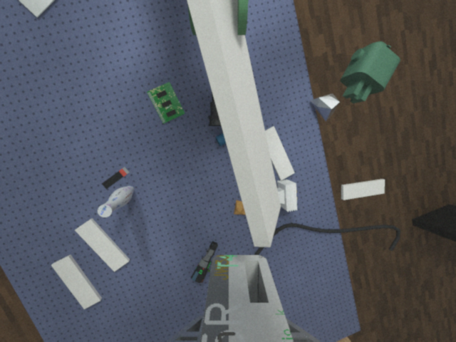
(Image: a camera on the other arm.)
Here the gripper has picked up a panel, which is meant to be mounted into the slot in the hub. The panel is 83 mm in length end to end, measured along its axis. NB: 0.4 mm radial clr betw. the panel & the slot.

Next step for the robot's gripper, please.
Tilt the panel's back end 13° right and 14° farther from the camera, pivoting on its tip. Turn it 22° counterclockwise, as seen from its back end. Shift the panel 5 mm left and 1 mm closer to the camera. Then slide it straight in.
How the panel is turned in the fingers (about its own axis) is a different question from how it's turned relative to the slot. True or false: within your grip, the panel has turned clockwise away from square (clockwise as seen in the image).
True
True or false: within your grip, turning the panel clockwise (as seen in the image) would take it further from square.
True
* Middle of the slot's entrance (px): (254, 278)
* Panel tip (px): (269, 224)
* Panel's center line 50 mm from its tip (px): (237, 88)
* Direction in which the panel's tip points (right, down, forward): [0.26, 0.92, 0.31]
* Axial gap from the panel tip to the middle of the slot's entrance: 22 mm
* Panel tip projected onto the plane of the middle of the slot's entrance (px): (268, 277)
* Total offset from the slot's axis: 5 mm
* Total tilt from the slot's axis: 19°
